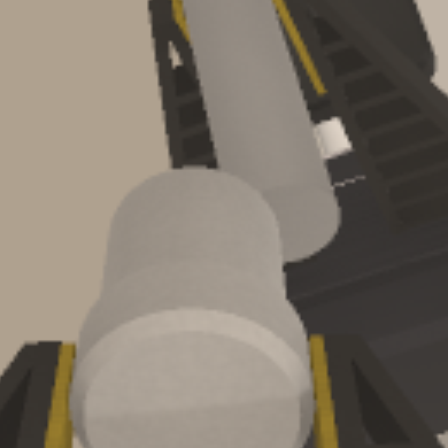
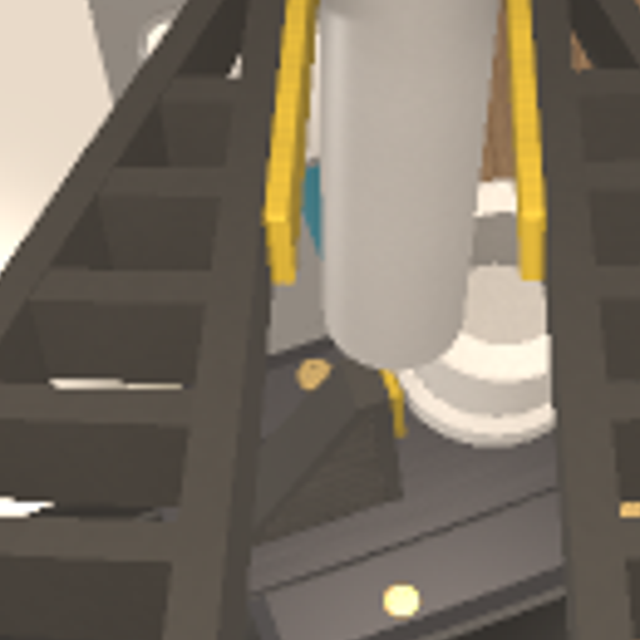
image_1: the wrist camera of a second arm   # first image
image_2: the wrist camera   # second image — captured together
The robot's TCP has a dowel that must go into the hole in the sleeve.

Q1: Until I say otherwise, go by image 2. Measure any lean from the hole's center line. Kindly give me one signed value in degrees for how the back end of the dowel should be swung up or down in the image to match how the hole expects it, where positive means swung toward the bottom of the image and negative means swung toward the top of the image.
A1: +16°
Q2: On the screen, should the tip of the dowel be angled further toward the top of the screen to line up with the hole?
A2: Yes
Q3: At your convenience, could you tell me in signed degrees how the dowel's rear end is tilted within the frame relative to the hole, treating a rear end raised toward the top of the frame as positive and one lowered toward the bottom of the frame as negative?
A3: +16°
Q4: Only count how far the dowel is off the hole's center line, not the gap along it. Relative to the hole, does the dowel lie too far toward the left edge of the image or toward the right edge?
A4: It lies too far toward the left edge.
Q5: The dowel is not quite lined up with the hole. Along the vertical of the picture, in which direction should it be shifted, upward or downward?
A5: Upward
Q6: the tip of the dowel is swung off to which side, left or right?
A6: left
